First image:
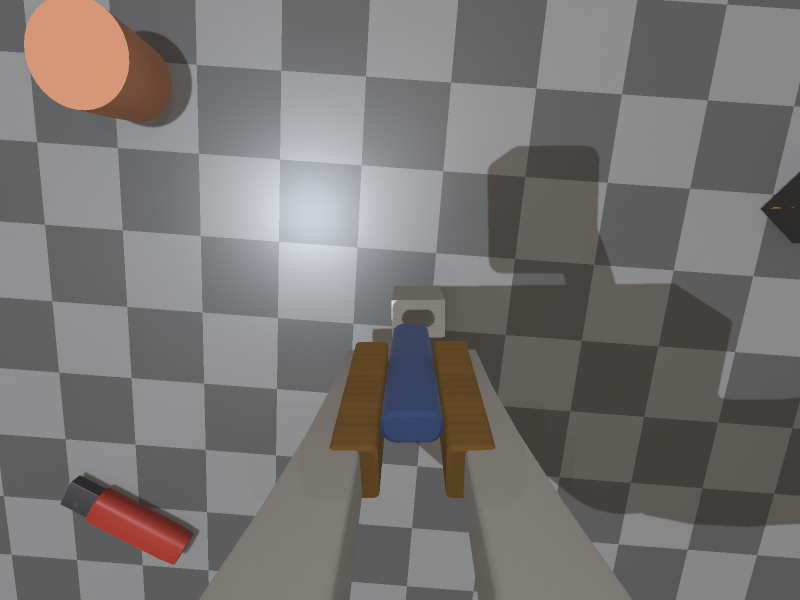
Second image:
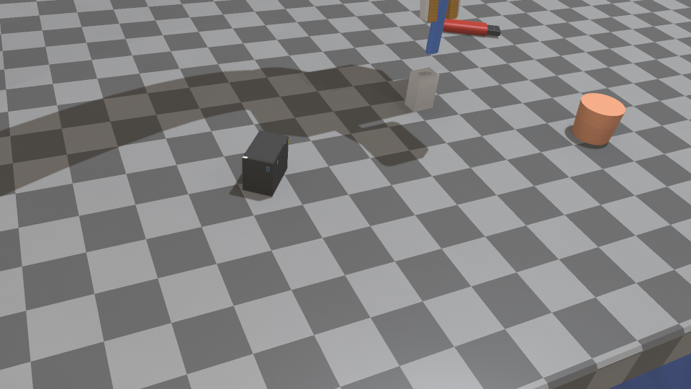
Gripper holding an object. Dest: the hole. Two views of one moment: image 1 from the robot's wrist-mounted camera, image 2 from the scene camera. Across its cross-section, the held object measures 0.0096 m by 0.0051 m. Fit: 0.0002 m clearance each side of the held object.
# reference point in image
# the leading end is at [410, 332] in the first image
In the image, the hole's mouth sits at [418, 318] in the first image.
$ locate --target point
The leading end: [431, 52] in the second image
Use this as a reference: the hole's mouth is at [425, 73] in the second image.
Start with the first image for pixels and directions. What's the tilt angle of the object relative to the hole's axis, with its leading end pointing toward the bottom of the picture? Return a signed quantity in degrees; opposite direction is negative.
0

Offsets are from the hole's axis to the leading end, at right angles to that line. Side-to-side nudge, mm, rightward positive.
2.3 mm

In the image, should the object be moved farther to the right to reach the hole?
Yes

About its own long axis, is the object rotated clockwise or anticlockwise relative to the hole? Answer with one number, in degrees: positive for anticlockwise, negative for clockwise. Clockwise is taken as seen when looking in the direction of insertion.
0
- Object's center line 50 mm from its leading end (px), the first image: [411, 420]
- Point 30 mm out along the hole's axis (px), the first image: [420, 349]
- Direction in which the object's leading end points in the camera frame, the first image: [0.02, -0.20, 0.98]
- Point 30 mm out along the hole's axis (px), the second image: [433, 32]
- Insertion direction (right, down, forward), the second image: [-0.10, 0.77, 0.63]
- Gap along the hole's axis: 14.9 mm
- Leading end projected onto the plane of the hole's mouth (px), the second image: [427, 72]
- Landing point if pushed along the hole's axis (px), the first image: [410, 319]
